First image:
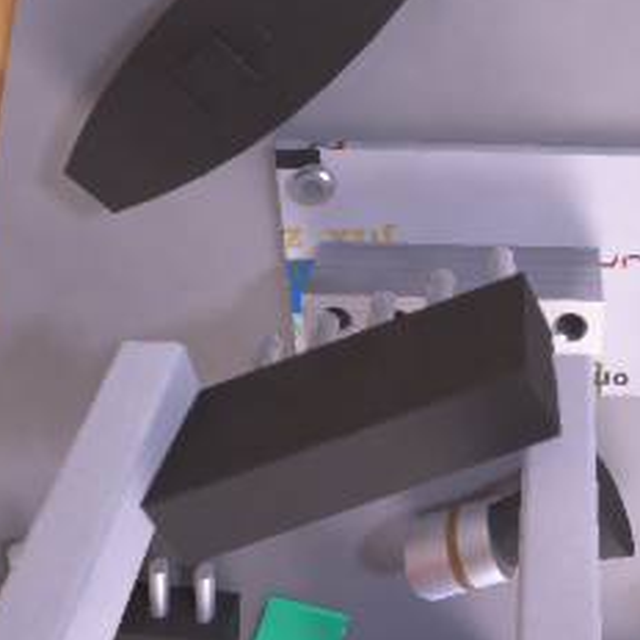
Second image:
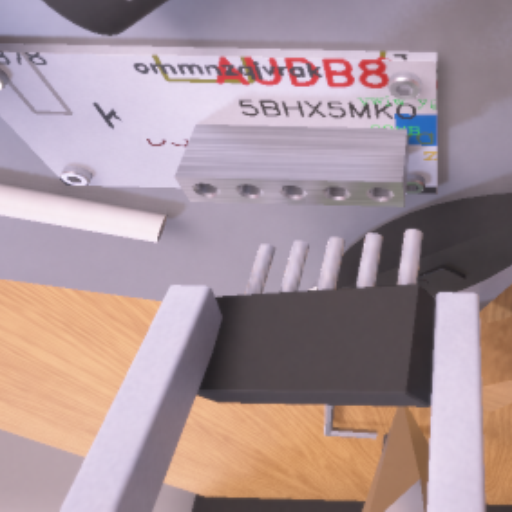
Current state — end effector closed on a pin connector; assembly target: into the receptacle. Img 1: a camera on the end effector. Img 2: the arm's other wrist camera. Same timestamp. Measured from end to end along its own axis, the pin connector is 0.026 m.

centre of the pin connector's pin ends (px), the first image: (384, 300)
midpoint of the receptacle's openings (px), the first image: (452, 324)
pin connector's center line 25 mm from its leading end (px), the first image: (351, 461)
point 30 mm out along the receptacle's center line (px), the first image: (418, 525)
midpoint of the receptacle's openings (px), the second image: (292, 192)
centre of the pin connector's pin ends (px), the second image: (336, 240)
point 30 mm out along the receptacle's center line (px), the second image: (250, 370)
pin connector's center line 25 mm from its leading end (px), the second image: (303, 388)
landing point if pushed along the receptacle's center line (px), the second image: (341, 214)
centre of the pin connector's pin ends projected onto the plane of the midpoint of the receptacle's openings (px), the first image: (391, 273)

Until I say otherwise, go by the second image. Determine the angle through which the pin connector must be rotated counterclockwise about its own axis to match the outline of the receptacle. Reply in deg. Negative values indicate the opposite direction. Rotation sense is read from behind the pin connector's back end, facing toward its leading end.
-23

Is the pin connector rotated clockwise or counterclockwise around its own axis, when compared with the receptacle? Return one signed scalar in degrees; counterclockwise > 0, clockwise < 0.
23

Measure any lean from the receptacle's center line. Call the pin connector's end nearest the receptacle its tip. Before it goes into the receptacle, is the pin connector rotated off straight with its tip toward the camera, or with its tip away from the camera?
It's rotated with its tip toward the camera.

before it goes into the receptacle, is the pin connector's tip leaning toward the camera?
yes

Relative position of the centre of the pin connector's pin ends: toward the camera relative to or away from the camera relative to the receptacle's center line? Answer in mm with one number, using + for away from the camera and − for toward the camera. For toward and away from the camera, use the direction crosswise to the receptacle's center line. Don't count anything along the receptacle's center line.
6

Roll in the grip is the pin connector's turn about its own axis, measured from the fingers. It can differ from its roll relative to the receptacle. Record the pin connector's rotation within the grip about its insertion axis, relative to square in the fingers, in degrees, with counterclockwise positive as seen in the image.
+23°

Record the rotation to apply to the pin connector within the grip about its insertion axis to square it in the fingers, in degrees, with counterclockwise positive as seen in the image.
-23°

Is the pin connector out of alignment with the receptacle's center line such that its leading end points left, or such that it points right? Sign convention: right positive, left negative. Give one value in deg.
3

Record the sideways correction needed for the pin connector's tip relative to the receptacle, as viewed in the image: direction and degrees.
Left, 3°
